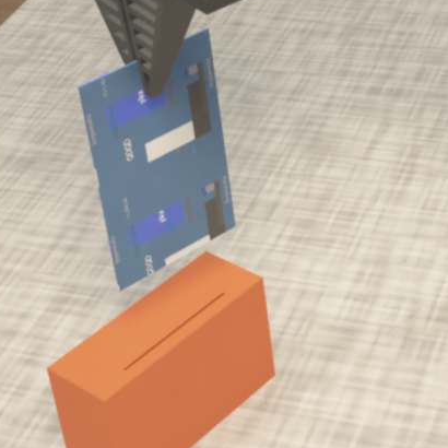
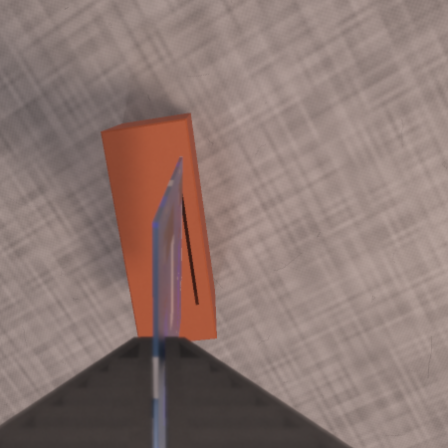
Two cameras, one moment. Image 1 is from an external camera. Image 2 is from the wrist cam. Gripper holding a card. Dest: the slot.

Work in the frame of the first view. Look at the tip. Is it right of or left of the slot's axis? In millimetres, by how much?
Right, 5.7 mm
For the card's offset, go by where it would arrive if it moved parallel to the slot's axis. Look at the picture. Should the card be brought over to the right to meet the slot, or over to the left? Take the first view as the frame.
left
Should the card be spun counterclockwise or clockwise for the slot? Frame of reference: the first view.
Counterclockwise
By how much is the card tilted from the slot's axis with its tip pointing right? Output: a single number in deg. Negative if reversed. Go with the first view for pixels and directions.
0
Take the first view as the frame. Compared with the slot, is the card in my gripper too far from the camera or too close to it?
It's too far from the camera.
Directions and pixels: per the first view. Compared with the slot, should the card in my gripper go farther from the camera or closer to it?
It should go closer to the camera.
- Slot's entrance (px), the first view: [175, 330]
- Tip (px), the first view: [178, 258]
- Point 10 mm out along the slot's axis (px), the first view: [172, 309]
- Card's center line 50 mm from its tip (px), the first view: [160, 145]
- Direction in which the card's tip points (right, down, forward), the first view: [0.07, 0.84, 0.54]
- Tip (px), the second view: [180, 240]
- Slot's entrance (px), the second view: [187, 238]
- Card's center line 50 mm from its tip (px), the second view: [170, 299]
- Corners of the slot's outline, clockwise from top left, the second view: [175, 170], [179, 169], [198, 302], [195, 302]
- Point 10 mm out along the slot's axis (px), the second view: [186, 245]
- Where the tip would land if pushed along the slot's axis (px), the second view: [184, 219]
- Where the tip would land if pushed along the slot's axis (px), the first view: [189, 319]
